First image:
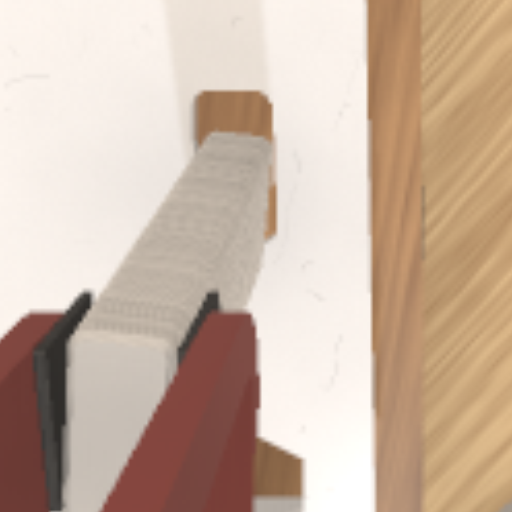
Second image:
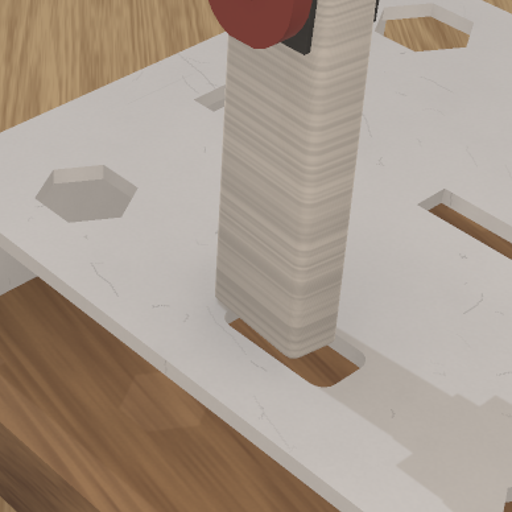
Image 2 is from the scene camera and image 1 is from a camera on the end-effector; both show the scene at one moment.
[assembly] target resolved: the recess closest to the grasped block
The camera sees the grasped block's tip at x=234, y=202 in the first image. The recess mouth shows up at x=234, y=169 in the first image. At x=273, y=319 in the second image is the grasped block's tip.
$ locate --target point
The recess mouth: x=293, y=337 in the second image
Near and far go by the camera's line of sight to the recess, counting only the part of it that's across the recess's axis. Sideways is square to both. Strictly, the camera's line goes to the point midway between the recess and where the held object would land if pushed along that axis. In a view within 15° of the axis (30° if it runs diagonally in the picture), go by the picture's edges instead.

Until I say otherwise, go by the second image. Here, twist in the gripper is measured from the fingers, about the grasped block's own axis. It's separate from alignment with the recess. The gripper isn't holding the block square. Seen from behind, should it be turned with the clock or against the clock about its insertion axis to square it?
It should be turned against the clock.
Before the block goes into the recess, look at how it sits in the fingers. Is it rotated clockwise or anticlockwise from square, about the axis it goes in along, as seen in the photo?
It's rotated clockwise from square.
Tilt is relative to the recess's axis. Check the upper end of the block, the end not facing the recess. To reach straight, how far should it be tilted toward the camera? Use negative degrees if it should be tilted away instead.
3°
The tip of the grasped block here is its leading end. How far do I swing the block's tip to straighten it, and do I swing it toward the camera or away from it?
3°, away from the camera
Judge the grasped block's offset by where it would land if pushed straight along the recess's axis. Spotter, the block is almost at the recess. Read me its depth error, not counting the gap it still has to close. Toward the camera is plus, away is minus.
-3.6 mm
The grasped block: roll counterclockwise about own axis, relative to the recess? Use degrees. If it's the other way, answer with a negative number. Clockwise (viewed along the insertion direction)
-8
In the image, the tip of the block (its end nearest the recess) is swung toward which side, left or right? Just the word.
right
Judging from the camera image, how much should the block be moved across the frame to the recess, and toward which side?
4.3 mm toward the right
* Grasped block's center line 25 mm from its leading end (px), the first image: x=209, y=253
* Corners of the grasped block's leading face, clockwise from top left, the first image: x=211, y=133, x=269, y=141, x=257, y=268, x=201, y=261
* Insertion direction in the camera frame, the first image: [0.00, -0.29, 0.96]
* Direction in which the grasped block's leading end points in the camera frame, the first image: [0.01, -0.35, 0.94]
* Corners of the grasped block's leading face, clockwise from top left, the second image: x=216, y=297, x=256, y=280, x=332, y=342, x=291, y=360
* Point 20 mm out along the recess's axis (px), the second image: x=306, y=255
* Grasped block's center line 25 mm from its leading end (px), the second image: x=282, y=210
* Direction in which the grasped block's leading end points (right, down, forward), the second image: [0.04, 0.78, 0.63]
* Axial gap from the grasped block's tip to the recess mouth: 0.9 mm
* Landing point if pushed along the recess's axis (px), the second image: x=272, y=322
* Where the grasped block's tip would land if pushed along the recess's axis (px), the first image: x=235, y=200
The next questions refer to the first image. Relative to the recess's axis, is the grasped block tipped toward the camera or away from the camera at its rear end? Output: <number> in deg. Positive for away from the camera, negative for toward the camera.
3
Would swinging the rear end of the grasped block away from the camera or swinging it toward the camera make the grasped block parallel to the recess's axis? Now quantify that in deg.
3° toward
